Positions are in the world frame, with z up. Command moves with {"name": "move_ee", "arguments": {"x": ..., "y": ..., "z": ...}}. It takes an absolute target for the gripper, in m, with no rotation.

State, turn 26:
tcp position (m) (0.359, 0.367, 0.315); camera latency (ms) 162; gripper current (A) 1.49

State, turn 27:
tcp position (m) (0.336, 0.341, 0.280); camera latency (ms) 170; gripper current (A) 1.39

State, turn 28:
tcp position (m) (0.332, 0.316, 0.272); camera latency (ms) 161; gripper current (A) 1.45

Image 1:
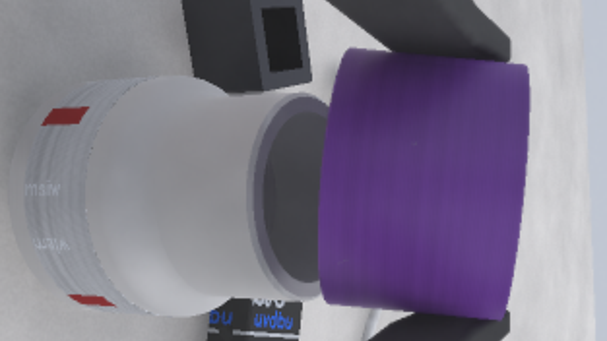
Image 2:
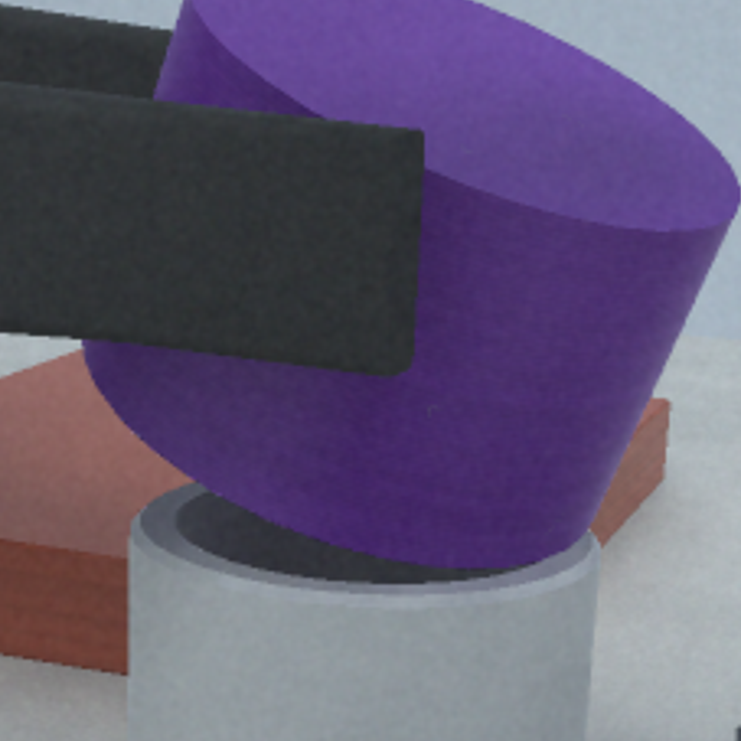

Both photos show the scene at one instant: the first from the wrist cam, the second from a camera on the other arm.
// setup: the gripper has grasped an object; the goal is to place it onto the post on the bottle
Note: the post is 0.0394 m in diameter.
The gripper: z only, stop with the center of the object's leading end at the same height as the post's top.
{"name": "move_ee", "arguments": {"x": 0.332, "y": 0.316, "z": 0.264}}

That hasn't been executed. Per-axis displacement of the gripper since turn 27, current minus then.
(-0.004, -0.025, -0.008)

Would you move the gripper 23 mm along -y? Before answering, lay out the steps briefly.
Now at (0.332, 0.316, 0.272)
Move by (0.000, -0.023, 0.000)
x: 0.332 + 0.000 = 0.332
y: 0.316 - 0.023 = 0.293
z: 0.272 + 0.000 = 0.272
Answer: {"name": "move_ee", "arguments": {"x": 0.332, "y": 0.293, "z": 0.272}}
